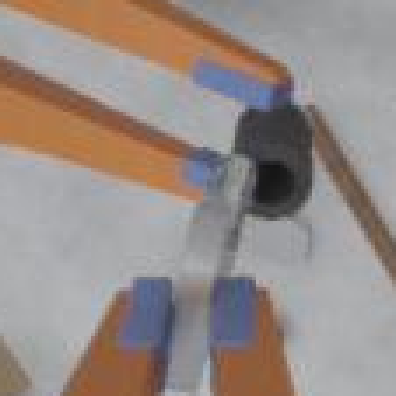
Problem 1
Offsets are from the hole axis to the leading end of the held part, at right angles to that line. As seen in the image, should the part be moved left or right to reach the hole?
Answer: Right

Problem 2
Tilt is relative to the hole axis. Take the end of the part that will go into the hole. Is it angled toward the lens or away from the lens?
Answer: Toward the lens

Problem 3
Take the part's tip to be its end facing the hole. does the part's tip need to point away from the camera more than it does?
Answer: yes

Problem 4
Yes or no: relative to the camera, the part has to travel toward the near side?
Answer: No

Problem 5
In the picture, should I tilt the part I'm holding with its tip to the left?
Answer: Yes

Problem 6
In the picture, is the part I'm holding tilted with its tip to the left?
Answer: No

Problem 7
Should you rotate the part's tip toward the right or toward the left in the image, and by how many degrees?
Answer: Toward the left, 4°
